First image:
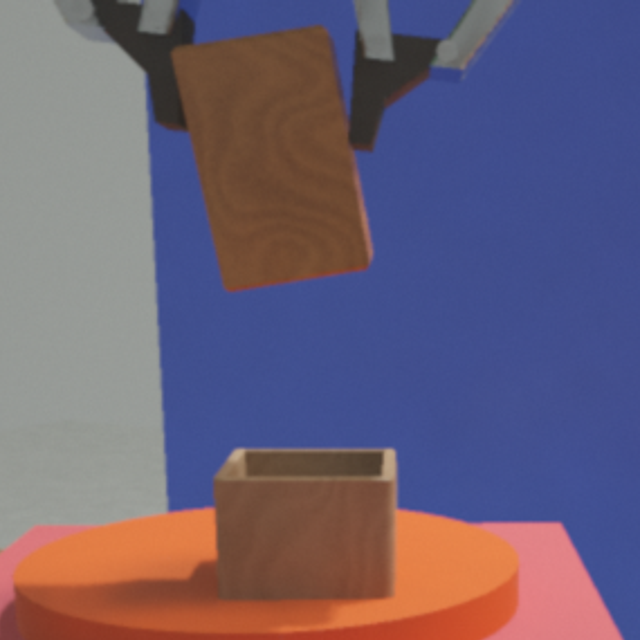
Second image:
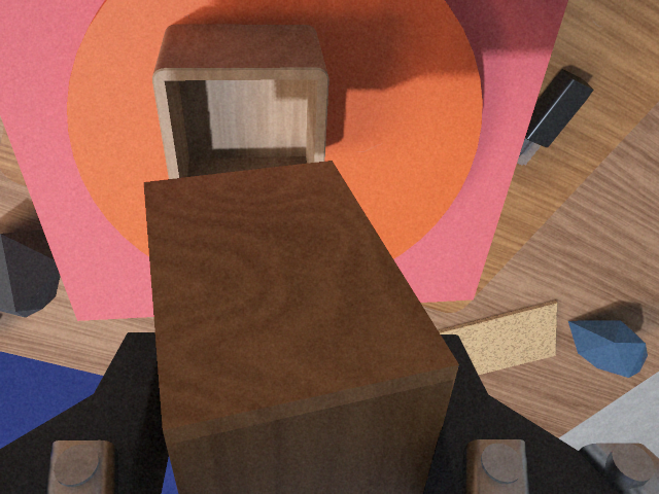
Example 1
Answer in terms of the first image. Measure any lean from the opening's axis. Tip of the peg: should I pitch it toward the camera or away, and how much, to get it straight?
Toward, 2.8°
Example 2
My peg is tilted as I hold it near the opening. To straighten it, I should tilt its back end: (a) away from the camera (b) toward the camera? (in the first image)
a
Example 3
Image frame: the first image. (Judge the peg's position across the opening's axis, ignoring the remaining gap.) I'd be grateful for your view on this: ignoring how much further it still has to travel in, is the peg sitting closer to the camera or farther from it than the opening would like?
closer
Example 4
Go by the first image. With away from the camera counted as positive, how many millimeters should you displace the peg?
6.0 mm
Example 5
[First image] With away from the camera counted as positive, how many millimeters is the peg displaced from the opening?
-6.0 mm
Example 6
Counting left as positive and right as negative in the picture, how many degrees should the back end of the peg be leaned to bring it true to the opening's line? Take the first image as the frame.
-10.1°
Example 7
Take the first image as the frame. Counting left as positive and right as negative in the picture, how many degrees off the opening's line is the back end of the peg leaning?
10.1°
